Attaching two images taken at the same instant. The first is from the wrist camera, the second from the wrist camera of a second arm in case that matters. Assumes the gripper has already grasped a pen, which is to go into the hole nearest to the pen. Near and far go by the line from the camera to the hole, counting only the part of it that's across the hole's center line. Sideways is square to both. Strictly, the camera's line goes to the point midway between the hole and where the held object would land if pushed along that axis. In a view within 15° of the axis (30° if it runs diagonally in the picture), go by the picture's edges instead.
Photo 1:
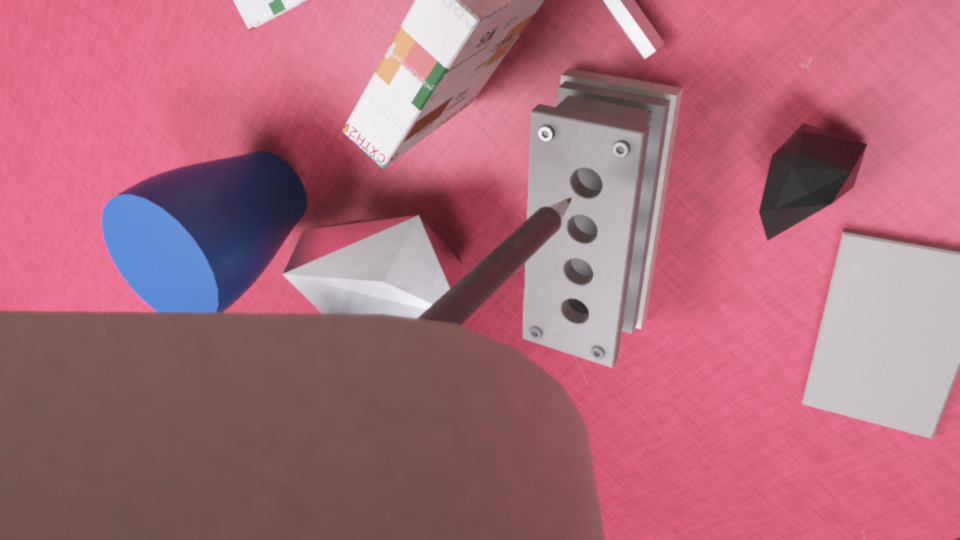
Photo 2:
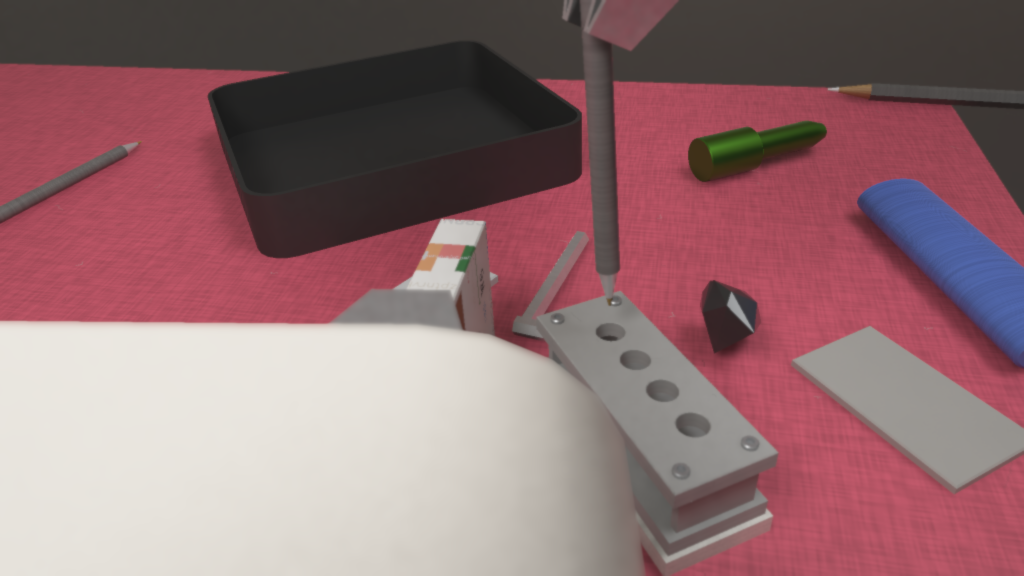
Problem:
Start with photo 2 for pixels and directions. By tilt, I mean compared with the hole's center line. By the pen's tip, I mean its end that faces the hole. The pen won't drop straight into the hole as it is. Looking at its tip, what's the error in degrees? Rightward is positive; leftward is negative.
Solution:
+4°

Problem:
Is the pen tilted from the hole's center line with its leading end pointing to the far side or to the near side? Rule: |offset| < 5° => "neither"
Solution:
neither

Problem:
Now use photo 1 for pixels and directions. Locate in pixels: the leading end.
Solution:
(570, 198)

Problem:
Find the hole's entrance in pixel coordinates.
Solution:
(586, 183)

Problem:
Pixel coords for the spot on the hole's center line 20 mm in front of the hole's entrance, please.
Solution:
(560, 214)

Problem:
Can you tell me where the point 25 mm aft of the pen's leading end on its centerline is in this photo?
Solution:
(530, 236)

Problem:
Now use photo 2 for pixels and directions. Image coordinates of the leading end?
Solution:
(609, 305)

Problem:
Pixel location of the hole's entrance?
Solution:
(610, 331)

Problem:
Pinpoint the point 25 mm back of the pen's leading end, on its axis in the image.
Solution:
(606, 240)

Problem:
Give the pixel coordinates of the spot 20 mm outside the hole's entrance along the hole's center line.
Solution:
(612, 282)

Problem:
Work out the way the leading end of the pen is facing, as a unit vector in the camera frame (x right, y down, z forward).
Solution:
[0.11, 0.83, 0.55]

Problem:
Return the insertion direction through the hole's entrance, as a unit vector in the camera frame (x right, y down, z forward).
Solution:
[0.05, 0.82, 0.57]

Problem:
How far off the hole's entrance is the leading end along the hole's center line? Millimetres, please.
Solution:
10.9 mm

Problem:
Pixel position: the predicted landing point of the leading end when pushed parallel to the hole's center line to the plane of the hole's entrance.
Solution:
(608, 331)

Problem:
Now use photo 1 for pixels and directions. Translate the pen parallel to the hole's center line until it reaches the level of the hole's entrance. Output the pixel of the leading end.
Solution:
(584, 182)
